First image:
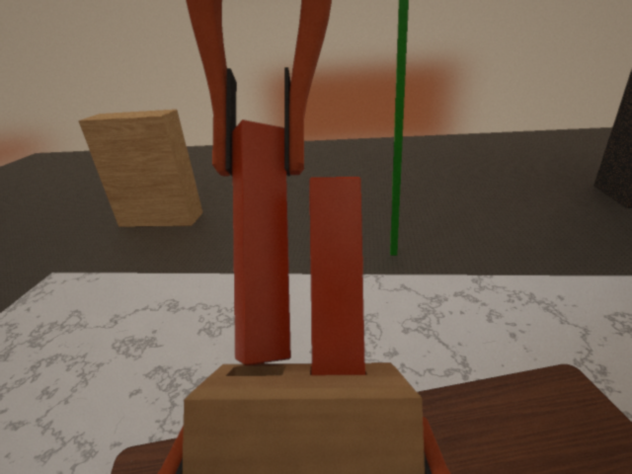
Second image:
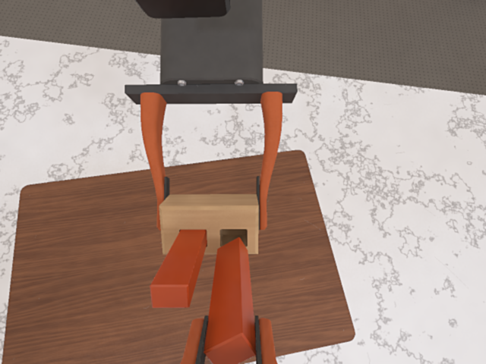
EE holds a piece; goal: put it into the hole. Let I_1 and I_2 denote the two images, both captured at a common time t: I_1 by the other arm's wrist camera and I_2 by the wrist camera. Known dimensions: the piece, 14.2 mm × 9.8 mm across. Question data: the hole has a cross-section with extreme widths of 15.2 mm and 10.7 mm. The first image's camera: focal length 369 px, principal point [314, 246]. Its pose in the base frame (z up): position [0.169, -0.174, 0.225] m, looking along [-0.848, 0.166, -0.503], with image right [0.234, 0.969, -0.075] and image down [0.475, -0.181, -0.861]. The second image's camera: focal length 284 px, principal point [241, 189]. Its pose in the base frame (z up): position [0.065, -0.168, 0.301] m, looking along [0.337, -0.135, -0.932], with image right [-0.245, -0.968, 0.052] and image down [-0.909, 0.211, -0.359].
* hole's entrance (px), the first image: [256, 370]
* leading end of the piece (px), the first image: [262, 360]
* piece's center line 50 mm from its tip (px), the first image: [259, 193]
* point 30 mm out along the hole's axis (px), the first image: [257, 263]
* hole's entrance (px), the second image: [233, 238]
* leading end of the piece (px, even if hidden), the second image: [232, 249]
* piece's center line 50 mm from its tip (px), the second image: [231, 309]
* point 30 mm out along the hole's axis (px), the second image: [232, 265]
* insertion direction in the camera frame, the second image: [0.00, -0.24, 0.97]
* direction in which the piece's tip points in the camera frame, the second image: [-0.02, -0.26, 0.97]
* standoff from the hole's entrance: 1.6 mm
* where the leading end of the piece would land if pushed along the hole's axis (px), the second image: [232, 248]
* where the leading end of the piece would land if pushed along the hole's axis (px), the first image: [262, 365]
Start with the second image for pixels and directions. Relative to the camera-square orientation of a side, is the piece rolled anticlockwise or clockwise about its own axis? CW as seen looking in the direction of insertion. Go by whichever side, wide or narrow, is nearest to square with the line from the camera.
anticlockwise
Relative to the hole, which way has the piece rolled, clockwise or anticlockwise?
anticlockwise
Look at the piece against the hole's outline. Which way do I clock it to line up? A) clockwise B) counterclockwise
A
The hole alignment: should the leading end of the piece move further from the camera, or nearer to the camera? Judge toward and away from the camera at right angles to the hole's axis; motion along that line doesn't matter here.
nearer
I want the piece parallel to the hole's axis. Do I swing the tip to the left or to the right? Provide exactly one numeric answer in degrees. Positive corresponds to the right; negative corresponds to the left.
1
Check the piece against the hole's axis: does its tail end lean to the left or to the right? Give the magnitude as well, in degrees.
right, 1°
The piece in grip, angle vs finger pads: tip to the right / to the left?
left
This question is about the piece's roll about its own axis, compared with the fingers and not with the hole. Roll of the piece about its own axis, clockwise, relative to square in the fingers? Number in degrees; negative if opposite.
-30
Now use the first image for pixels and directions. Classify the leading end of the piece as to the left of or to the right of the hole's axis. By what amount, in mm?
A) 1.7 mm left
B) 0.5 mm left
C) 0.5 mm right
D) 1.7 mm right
D
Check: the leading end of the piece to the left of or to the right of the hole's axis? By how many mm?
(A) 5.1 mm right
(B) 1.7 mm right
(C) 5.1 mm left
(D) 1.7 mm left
B
